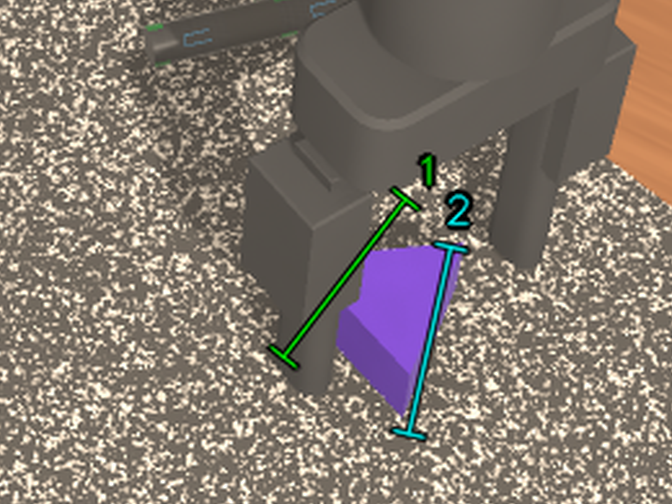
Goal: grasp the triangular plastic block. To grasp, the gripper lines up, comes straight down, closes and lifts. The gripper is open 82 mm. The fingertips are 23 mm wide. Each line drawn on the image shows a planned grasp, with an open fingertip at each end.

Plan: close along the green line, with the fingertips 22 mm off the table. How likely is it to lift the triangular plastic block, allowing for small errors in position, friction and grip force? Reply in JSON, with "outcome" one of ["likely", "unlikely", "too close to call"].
{"outcome": "unlikely"}
